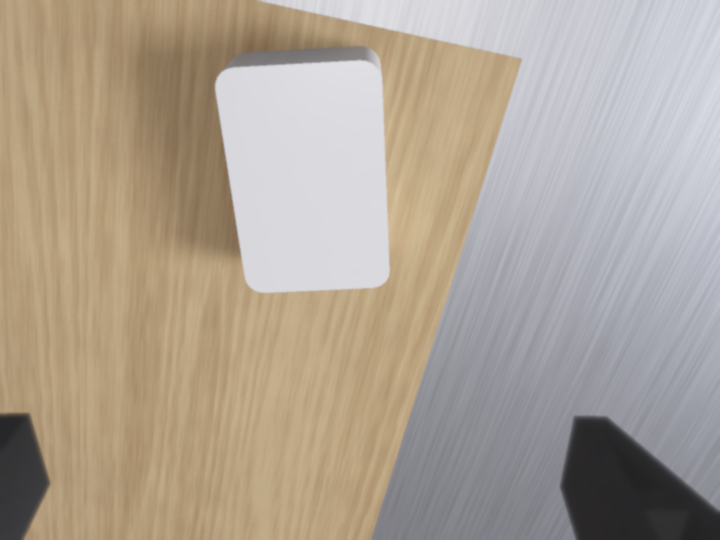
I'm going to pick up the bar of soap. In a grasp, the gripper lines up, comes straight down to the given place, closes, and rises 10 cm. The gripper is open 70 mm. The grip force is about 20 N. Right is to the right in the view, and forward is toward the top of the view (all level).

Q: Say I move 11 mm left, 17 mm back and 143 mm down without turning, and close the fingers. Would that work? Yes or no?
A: Yes
